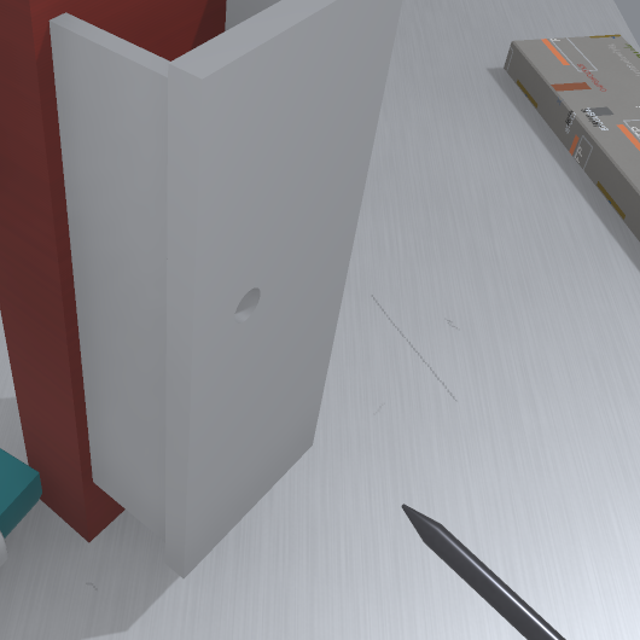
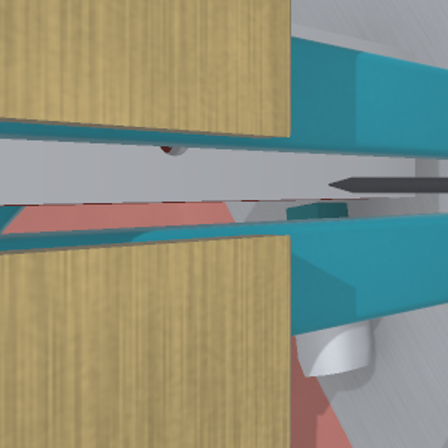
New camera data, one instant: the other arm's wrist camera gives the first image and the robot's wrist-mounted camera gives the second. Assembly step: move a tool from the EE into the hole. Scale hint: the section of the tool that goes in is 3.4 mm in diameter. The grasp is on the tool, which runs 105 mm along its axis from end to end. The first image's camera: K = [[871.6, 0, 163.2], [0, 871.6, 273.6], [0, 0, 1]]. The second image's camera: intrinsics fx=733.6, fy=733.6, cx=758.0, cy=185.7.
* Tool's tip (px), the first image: (402, 505)
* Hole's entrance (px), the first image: (247, 305)
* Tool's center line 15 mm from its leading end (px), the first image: (492, 589)
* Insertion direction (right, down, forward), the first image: [-0.74, -0.47, 0.49]
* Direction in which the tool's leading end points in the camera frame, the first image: [-0.70, -0.65, 0.28]
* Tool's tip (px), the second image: (329, 184)
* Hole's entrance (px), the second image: (174, 141)
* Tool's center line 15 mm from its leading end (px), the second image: (399, 185)
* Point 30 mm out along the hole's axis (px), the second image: (279, 138)
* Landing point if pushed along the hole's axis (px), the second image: (209, 184)
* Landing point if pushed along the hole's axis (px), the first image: (206, 370)
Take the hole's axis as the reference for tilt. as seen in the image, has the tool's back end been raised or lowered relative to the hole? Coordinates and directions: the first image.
it's been lowered.
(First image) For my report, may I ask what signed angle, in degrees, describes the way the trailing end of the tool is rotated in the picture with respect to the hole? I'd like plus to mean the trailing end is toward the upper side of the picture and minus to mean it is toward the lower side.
-10°
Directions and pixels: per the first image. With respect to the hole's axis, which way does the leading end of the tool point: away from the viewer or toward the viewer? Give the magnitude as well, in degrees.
Toward, 13°
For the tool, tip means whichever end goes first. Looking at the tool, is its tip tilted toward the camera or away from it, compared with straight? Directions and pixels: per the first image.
toward
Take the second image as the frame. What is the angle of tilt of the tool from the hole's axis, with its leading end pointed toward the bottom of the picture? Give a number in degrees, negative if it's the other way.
-1
